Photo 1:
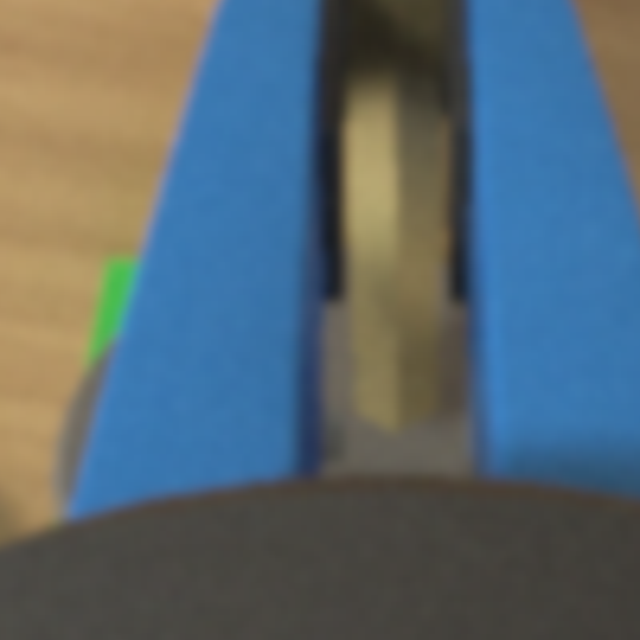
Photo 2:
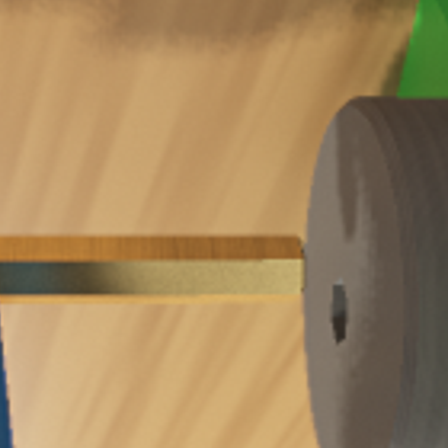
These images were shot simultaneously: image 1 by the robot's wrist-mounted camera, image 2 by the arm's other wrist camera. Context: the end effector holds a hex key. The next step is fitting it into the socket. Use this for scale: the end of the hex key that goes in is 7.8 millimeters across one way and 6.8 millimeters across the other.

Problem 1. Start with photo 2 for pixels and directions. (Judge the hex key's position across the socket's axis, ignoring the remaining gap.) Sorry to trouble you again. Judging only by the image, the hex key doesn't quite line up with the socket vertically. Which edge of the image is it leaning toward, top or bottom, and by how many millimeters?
Top, 5.0 mm
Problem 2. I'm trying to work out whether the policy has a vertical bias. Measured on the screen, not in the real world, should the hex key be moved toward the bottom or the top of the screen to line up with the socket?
Bottom
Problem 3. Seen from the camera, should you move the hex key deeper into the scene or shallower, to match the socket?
Deeper
